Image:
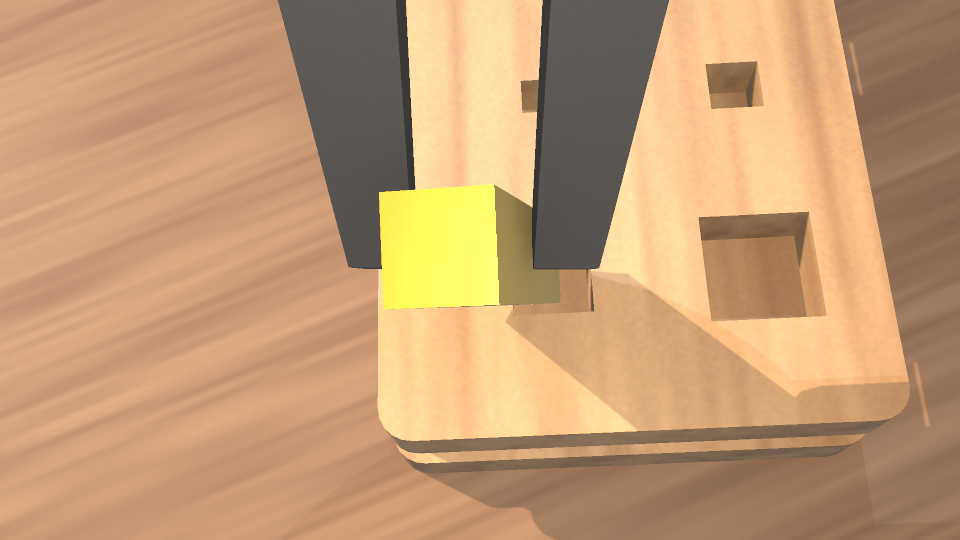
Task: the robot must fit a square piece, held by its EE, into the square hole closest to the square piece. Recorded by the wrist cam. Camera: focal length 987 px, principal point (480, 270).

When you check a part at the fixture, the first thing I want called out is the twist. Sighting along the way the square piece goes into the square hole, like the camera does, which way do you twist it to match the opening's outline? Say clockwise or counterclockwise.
counterclockwise

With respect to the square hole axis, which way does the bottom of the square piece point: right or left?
Right

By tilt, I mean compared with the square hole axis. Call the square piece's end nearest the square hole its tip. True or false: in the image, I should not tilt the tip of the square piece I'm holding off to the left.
False
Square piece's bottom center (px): (519, 264)
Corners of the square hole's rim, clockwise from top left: (509, 241), (588, 237), (594, 311), (513, 315)
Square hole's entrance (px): (551, 275)
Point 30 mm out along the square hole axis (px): (556, 164)
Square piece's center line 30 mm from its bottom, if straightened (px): (514, 144)
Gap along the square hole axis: 4.6 mm

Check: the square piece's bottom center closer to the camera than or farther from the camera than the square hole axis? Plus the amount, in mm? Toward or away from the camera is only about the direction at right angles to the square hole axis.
Closer, 0.3 mm
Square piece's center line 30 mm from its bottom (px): (464, 253)

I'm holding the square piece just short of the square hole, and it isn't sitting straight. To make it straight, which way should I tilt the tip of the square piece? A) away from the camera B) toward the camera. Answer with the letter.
B
